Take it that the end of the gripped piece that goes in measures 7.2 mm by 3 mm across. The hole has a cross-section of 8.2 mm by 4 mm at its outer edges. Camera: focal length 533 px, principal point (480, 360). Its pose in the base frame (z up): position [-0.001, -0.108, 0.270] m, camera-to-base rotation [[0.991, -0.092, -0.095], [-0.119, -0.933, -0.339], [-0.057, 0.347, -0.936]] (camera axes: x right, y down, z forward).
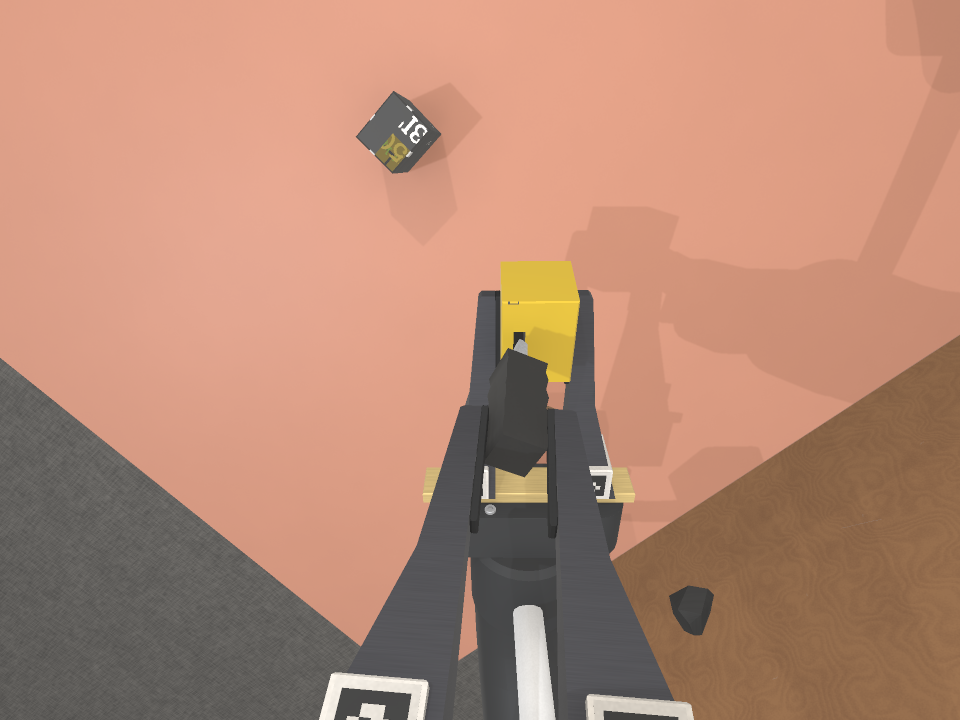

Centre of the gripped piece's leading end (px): (519, 342)
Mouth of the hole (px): (519, 341)
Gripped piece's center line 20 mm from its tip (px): (517, 382)
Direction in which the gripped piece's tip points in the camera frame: [0.08, -0.65, 0.76]
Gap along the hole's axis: 0.2 mm
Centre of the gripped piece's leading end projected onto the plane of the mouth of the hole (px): (519, 342)

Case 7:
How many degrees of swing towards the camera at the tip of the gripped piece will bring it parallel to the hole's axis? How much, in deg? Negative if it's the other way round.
0

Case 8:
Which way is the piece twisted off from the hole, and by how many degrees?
Clockwise, 24°

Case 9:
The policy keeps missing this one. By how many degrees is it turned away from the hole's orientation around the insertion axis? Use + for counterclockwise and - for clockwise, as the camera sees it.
-24°

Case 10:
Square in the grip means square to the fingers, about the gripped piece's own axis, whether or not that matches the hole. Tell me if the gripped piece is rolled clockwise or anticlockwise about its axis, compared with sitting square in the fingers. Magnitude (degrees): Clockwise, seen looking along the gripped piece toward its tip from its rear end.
24° clockwise

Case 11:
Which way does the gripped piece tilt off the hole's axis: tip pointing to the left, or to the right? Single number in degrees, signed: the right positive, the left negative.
+4

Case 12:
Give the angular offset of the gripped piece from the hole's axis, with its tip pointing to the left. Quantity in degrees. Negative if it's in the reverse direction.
-4

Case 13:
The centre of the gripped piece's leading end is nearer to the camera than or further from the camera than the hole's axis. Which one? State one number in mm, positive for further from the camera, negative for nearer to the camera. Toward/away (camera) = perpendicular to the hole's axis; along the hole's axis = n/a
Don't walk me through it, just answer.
+0.4

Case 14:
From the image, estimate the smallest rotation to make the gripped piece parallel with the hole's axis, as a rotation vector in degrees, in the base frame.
[0, 4, 1]

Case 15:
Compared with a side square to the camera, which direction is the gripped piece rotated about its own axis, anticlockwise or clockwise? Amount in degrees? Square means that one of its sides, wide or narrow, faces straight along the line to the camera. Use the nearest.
24° clockwise

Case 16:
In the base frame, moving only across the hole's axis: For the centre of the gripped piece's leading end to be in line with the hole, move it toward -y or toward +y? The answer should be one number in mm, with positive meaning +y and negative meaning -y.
+0.4

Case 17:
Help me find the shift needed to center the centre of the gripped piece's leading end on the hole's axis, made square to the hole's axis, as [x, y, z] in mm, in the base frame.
[0.0, 0.4, 0.1]

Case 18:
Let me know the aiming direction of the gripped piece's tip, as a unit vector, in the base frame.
[0.07, 0.34, -0.94]
